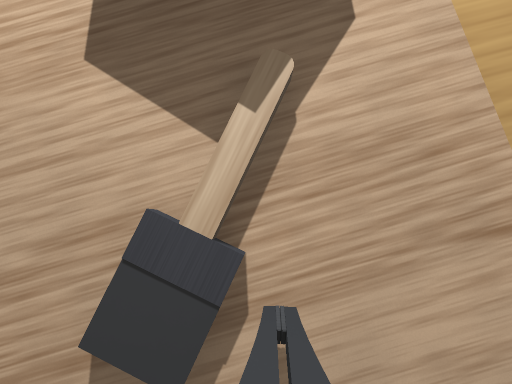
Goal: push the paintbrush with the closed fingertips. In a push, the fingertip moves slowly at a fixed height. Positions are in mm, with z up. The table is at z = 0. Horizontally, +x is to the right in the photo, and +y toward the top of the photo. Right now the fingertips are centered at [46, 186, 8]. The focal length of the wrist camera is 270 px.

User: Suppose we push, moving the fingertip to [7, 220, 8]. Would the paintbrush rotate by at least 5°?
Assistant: No.
